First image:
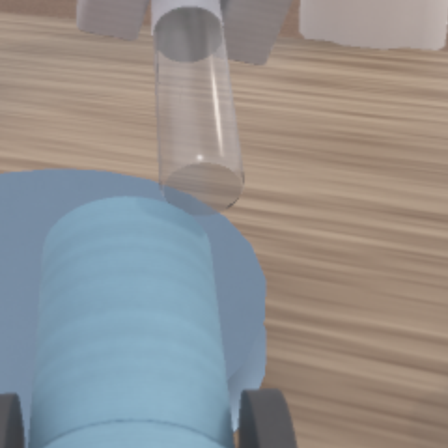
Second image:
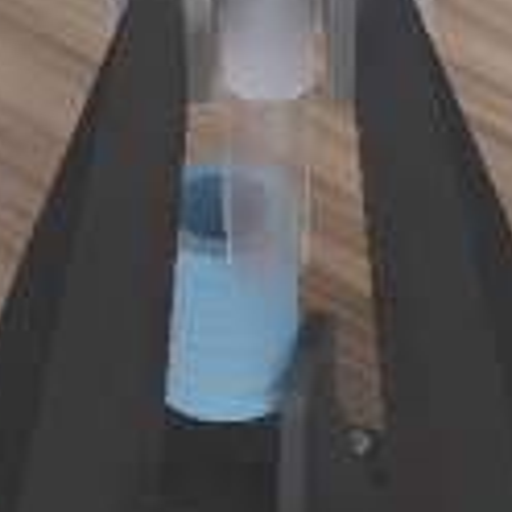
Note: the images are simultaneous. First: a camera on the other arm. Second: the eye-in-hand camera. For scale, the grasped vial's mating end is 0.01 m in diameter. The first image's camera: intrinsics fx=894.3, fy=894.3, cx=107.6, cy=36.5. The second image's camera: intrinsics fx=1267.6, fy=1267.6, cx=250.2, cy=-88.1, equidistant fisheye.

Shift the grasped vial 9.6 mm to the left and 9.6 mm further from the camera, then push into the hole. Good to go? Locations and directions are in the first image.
Yes. It's already straight, so go ahead.
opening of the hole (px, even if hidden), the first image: x=126, y=256
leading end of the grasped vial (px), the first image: x=202, y=189
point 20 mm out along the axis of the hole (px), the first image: x=123, y=144
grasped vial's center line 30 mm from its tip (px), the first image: x=188, y=33
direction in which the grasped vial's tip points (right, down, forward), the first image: [-0.01, 0.61, -0.79]
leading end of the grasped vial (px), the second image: x=266, y=261
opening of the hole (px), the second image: x=221, y=205
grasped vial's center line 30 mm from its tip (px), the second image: x=268, y=72
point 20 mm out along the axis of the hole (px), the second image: x=217, y=83
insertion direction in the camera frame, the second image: [0.01, 0.89, 0.46]
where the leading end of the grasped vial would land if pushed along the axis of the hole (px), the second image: x=266, y=267
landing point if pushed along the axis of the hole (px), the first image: x=203, y=195
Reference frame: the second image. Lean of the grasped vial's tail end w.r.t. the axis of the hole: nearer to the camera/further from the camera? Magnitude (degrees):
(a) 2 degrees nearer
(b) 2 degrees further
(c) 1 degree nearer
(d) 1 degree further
a
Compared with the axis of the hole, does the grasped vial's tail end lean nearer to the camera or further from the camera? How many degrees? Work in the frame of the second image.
nearer, 2 degrees
